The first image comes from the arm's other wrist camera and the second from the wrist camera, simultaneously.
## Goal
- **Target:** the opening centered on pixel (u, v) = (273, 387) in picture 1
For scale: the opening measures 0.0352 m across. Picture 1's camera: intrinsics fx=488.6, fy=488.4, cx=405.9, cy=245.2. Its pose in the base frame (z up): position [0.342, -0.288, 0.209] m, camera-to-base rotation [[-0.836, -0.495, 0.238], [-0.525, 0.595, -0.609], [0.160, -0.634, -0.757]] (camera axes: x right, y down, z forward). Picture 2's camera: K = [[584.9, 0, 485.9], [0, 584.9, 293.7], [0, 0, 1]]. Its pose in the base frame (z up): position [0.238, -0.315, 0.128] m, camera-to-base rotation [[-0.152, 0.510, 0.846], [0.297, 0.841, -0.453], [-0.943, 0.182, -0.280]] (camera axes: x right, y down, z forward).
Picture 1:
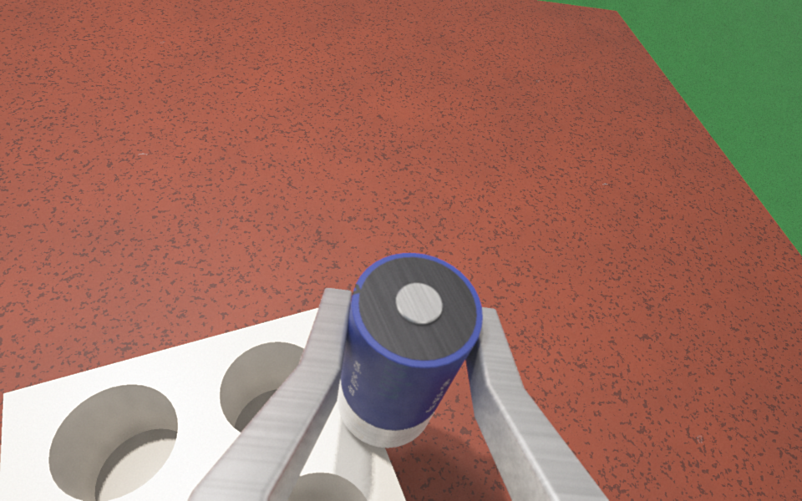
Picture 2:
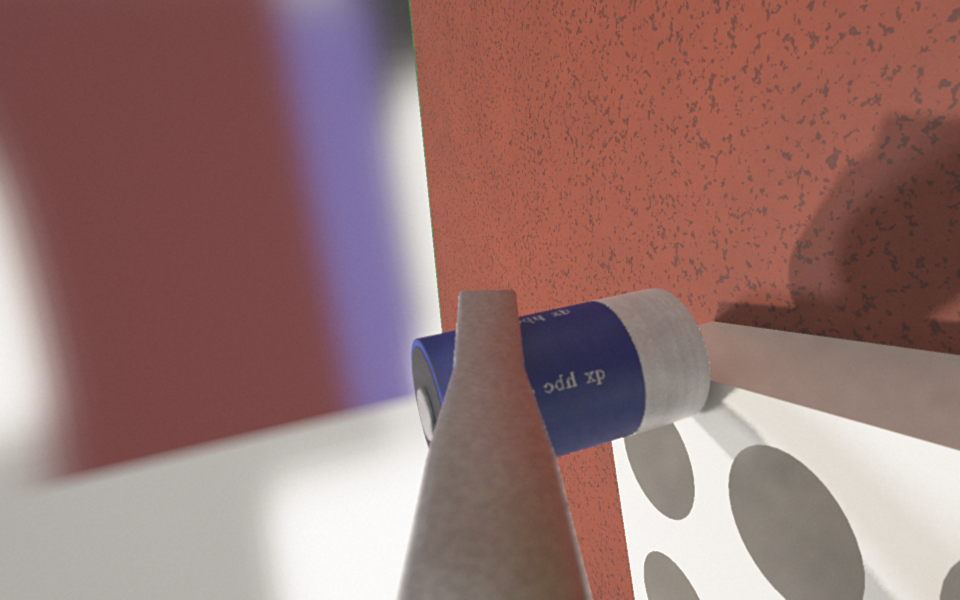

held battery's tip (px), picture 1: (385, 398)
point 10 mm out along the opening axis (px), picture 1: (272, 374)
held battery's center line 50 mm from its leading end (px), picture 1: (410, 326)
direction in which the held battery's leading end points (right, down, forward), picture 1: [-0.17, 0.62, 0.77]
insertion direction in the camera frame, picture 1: [-0.16, 0.63, 0.76]
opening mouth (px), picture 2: (655, 456)
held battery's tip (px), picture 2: (666, 352)
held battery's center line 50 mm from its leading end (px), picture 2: (476, 401)
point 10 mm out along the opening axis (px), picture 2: (624, 466)
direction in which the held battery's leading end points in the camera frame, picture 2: [0.94, -0.19, 0.30]
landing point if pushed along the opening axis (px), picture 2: (677, 349)
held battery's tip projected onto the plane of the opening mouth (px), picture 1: (384, 402)
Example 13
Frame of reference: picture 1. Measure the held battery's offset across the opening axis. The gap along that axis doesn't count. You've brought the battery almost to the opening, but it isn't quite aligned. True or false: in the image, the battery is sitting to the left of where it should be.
False
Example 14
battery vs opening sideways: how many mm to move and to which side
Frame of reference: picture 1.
38.3 mm, left
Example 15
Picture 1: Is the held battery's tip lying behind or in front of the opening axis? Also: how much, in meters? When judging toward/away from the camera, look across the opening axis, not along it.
in front, 0.0028 m
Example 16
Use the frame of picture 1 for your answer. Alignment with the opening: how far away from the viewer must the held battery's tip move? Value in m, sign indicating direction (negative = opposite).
0.0028
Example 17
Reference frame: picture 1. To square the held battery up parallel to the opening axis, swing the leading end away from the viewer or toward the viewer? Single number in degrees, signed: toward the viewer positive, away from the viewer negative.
1
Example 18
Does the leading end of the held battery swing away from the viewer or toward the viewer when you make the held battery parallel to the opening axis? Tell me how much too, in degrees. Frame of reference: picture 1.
toward, 1°
